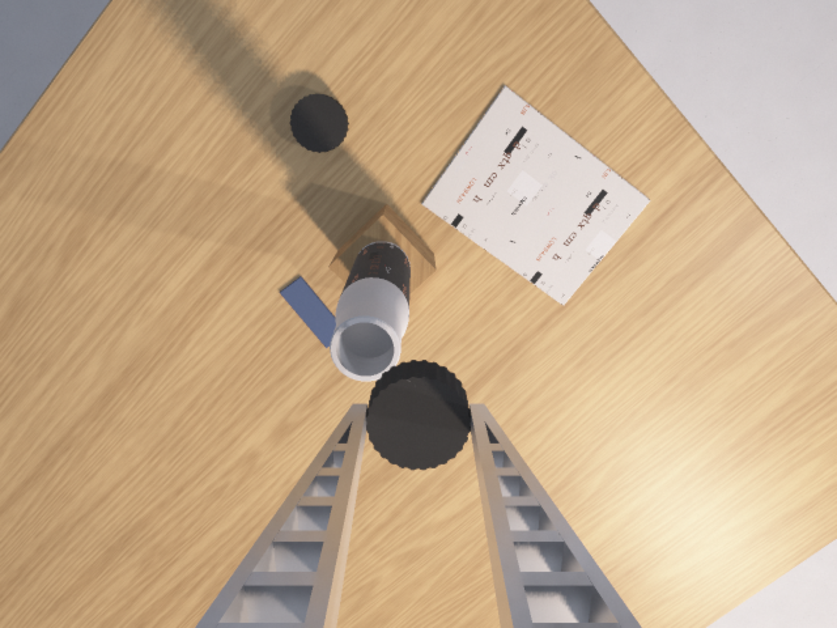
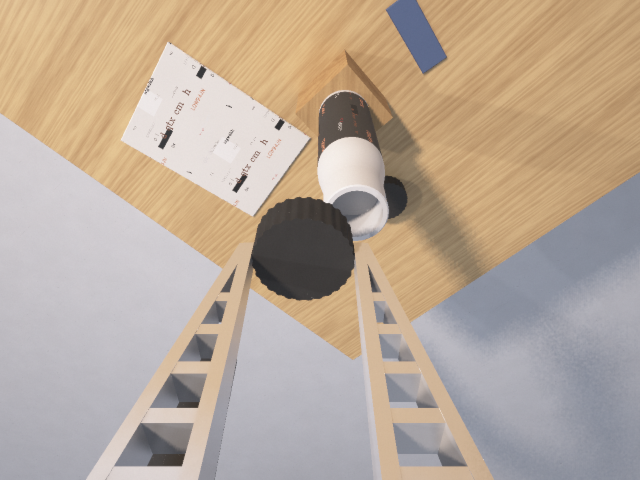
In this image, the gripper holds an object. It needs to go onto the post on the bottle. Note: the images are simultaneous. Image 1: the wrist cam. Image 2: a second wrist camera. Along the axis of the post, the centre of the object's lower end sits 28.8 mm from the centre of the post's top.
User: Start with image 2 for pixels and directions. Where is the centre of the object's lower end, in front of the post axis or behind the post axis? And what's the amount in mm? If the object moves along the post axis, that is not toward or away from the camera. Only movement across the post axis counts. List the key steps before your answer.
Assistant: Image 2: leading end at [304, 238], post at [356, 214]
Image 1: leading end at [418, 405], post at [365, 349]
Let g be the gap along the axis, d the offset away from image 2's camera, and s the offset to the right in image 2
s ≈ -19.1 mm
In image 2 it looks 5.9 mm out along the axis: 0.52 g + 0.85 d + 0.09 s = 5.9
In image 1 it looks 14.1 mm out along the axis: 0.39 g - 0.89 d + 0.24 s = 14.1
Solving: g = 28.5 mm, d = -8.5 mm
Answer: In front, 8.5 mm
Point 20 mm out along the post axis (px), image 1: [360, 372]
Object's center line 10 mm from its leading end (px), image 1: [418, 420]
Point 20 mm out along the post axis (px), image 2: [359, 243]
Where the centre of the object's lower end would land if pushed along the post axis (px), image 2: [306, 197]
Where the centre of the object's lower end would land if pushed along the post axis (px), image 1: [418, 368]
